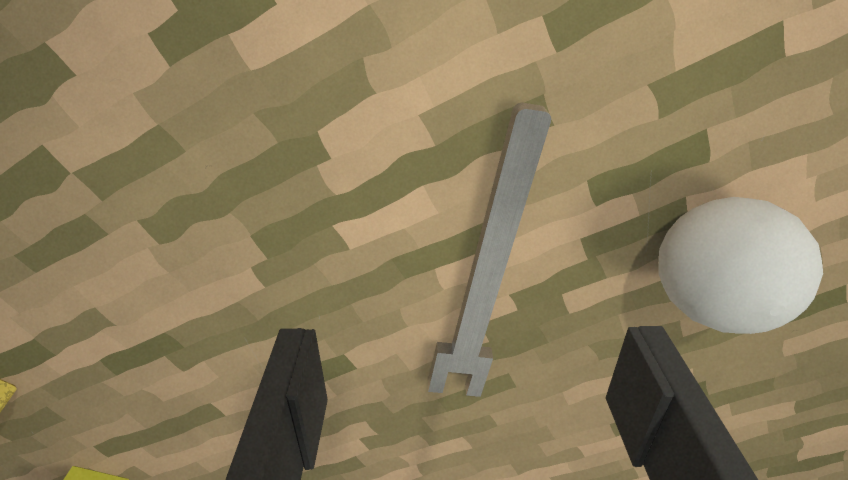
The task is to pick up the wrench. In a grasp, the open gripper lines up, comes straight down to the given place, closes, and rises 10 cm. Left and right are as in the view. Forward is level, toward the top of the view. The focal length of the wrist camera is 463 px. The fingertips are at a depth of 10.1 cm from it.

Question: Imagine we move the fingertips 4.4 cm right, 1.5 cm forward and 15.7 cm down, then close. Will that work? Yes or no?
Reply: No
